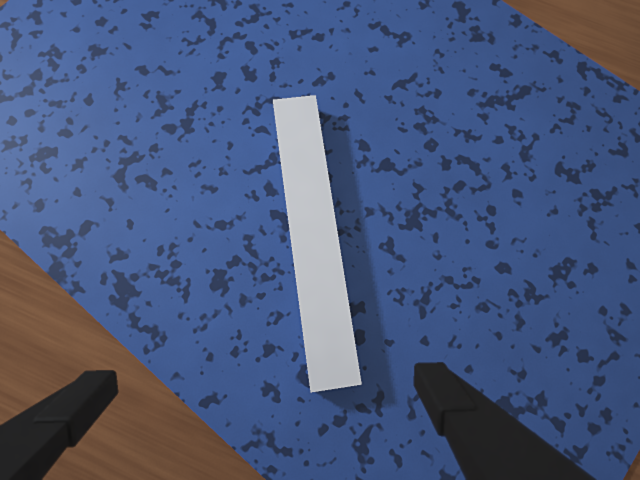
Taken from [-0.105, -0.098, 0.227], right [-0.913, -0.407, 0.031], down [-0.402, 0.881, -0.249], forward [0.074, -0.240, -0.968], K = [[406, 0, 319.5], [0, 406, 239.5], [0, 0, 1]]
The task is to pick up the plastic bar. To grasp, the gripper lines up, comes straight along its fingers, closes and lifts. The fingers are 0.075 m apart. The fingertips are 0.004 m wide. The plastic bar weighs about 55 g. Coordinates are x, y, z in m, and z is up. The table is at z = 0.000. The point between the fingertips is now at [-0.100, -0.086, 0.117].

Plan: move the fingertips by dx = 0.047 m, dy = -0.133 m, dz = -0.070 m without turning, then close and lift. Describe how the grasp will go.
The fingers miss it, and close on air.
